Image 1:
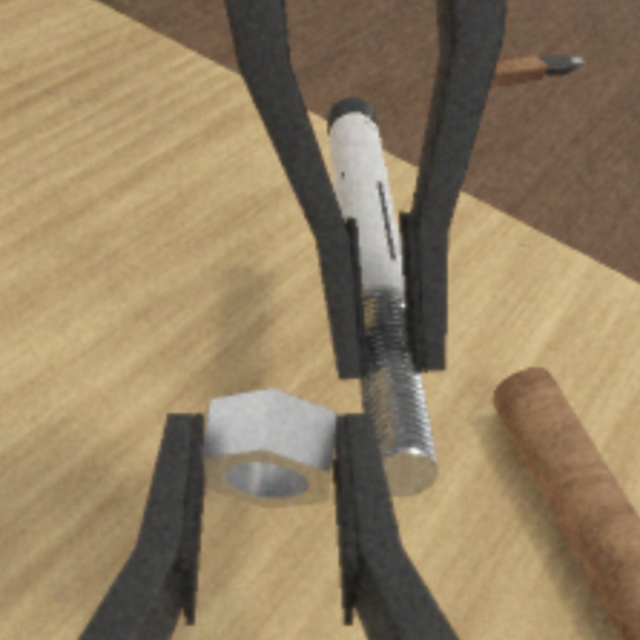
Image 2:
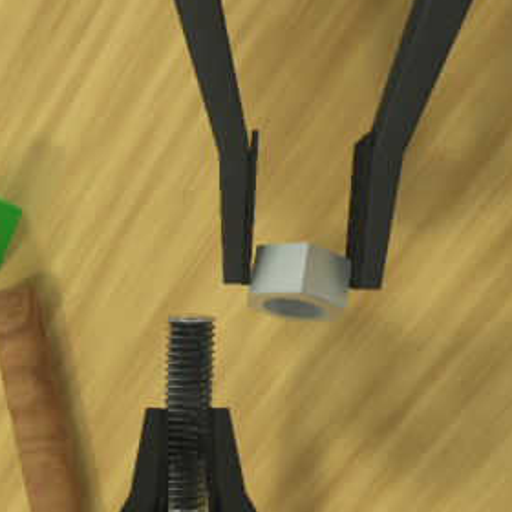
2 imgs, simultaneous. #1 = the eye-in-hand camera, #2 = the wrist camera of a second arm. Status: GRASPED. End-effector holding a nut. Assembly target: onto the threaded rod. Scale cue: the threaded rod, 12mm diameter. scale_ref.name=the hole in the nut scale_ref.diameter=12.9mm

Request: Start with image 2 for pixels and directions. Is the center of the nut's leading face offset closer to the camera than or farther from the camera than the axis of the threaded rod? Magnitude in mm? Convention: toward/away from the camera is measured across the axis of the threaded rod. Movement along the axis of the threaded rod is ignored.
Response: 16 mm closer

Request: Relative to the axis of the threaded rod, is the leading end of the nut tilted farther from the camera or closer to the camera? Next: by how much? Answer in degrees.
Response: 21° closer

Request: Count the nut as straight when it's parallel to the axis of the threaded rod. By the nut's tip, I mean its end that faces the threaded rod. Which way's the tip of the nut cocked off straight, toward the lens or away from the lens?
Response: Toward

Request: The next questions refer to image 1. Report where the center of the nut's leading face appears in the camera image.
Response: [274, 421]

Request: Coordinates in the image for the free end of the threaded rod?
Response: [404, 475]

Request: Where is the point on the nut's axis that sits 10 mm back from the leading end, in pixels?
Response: [266, 479]

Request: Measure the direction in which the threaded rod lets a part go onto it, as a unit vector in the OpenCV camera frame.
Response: [0.00, -0.61, 0.79]

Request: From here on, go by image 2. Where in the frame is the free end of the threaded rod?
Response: [191, 316]

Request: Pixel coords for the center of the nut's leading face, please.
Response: [293, 308]

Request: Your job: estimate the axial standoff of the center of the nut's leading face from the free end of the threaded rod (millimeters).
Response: 4

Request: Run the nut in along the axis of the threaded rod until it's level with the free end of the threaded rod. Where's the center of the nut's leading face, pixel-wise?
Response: [291, 327]

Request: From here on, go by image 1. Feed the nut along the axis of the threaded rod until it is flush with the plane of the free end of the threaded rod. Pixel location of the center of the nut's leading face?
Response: [274, 404]

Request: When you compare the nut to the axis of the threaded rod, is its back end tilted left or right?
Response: Left

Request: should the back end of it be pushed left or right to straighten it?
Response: right
